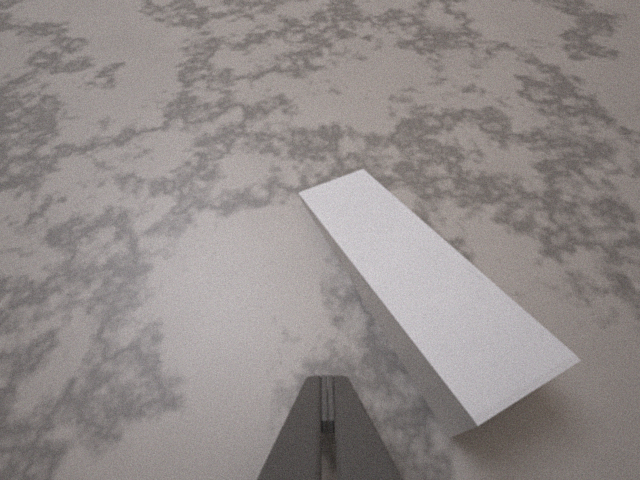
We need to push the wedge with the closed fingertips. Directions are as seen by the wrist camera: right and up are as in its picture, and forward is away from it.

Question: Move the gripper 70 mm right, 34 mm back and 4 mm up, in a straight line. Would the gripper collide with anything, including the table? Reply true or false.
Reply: true

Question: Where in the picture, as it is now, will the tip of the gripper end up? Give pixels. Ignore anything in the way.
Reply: [619, 419]

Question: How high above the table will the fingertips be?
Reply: 34 mm
